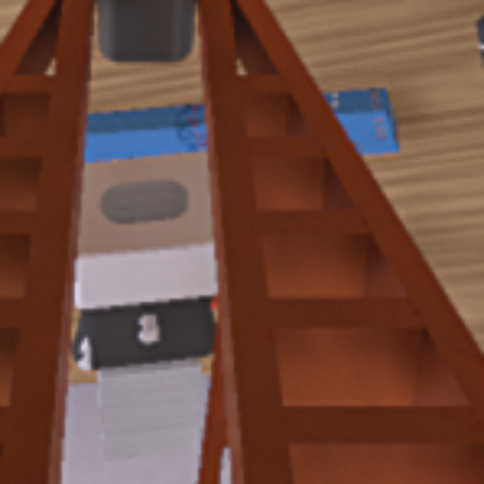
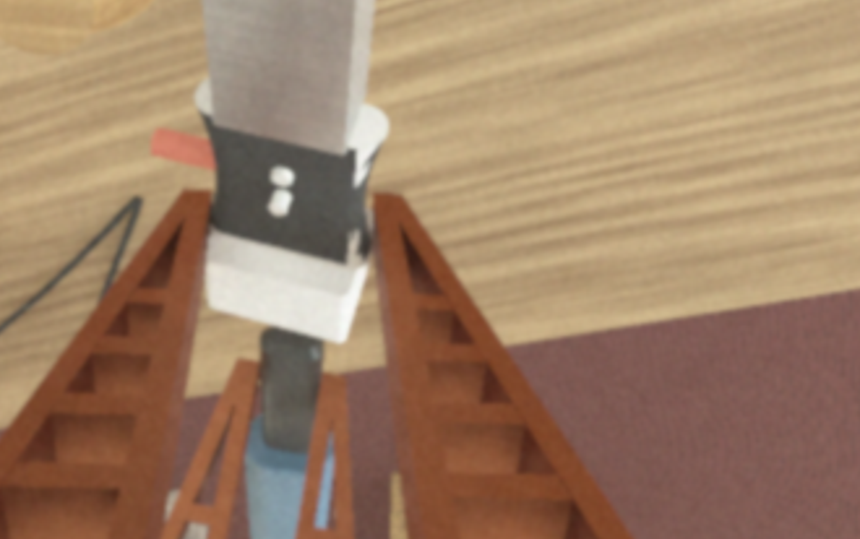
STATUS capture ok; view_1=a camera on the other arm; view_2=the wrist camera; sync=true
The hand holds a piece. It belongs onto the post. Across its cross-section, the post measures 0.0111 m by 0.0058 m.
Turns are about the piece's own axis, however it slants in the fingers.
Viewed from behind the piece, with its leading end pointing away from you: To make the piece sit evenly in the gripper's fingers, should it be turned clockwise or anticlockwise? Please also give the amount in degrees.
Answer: anticlockwise, 16.1°

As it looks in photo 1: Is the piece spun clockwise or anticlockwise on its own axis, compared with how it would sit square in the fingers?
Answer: anticlockwise
